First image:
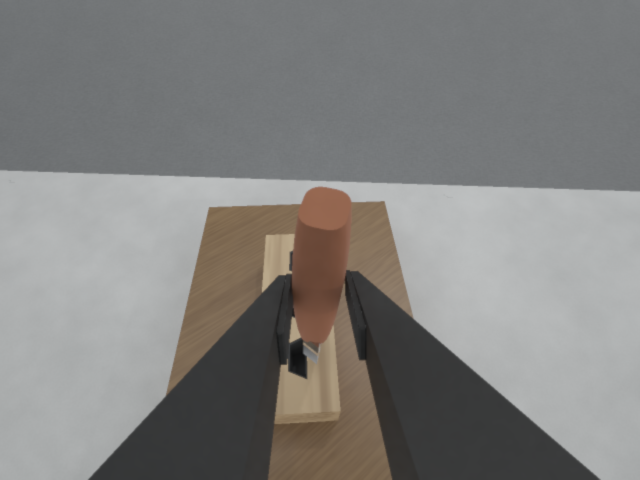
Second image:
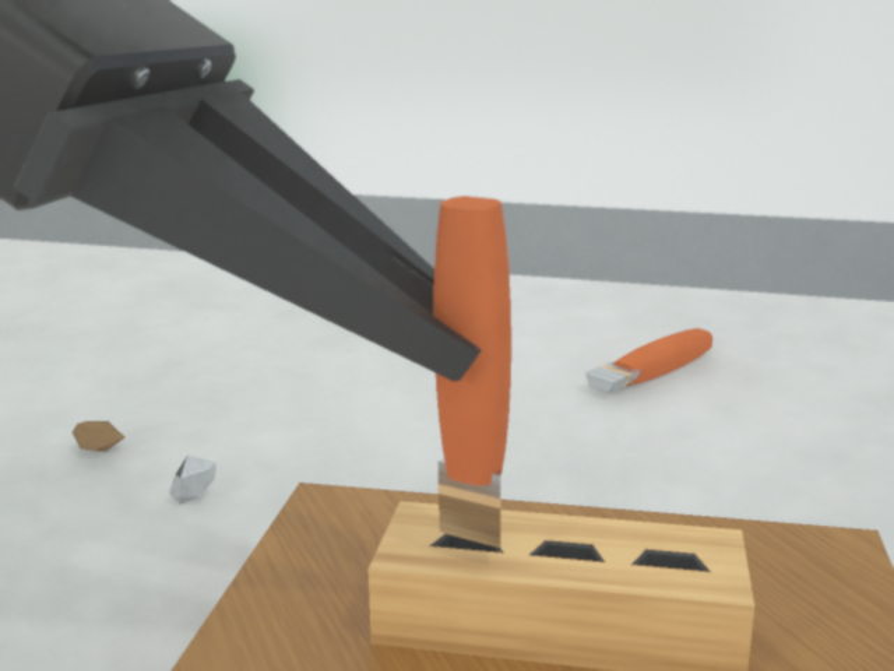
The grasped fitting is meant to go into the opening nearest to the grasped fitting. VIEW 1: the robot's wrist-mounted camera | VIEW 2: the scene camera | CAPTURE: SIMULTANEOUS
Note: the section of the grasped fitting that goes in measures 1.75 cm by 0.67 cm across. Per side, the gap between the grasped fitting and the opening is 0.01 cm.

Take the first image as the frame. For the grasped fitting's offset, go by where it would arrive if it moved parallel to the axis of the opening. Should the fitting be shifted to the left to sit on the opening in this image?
Yes
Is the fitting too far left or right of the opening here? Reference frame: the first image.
right
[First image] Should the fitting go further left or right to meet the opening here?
left
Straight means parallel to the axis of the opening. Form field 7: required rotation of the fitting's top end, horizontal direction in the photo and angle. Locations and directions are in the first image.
Left, 2°
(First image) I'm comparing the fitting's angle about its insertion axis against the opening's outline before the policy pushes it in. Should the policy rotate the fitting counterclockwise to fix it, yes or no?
Yes.
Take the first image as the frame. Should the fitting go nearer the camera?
Yes
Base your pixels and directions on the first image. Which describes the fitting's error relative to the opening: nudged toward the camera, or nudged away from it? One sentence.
It's nudged away from the camera.
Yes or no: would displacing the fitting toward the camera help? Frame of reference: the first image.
Yes
